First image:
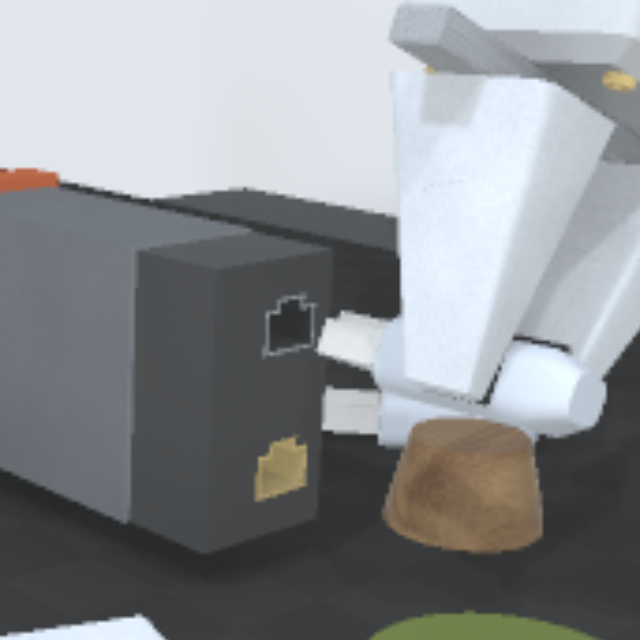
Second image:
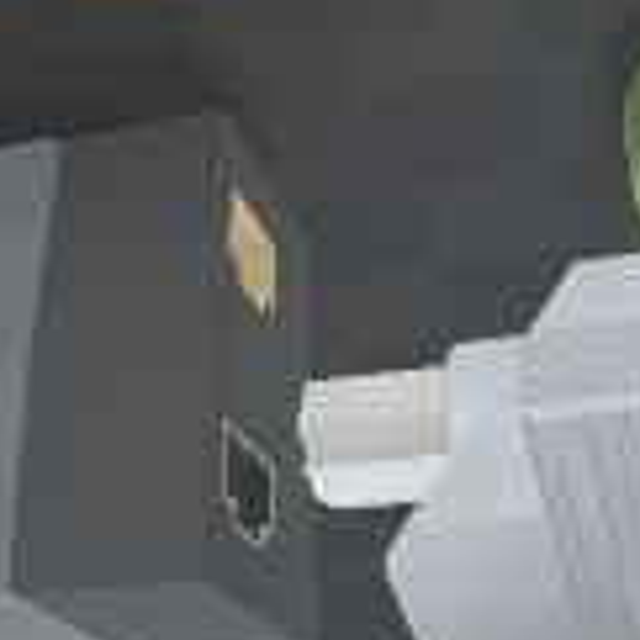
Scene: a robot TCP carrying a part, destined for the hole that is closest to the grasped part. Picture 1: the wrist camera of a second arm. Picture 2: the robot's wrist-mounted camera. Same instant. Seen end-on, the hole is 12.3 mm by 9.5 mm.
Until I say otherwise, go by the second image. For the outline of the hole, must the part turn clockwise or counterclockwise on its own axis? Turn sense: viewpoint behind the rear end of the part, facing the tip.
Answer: Counterclockwise
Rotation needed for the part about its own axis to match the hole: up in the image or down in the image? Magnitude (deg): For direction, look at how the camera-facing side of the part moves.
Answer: Down, 23°
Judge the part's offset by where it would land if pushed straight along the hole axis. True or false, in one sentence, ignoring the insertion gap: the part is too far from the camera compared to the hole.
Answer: False, it is not too far from the camera.
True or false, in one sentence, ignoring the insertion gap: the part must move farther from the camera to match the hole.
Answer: True, it must move farther from the camera.
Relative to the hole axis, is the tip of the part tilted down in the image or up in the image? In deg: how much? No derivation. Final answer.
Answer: Up, 2°
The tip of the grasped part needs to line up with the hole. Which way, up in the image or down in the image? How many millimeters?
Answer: Down, 2.6 mm
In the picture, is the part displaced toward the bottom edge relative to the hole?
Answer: No
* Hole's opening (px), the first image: (289, 329)
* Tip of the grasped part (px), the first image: (339, 342)
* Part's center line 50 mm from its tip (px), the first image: (570, 397)
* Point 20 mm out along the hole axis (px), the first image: (371, 351)
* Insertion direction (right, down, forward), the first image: [-0.64, -0.24, 0.73]
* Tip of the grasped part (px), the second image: (317, 446)
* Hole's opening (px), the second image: (248, 481)
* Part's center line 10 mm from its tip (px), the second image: (413, 436)
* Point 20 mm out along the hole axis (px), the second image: (431, 456)
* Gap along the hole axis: 9.2 mm
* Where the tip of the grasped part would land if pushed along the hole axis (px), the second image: (234, 457)
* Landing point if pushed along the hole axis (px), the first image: (303, 332)
